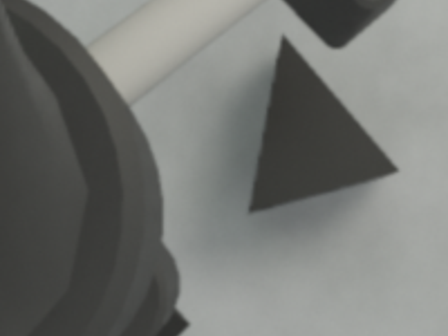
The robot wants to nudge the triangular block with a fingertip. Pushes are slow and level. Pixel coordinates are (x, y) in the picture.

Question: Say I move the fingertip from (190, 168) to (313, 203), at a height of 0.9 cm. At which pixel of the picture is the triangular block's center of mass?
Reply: (306, 143)

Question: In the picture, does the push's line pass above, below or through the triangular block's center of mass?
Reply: Below it

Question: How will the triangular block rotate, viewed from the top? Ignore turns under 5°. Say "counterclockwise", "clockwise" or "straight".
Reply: counterclockwise
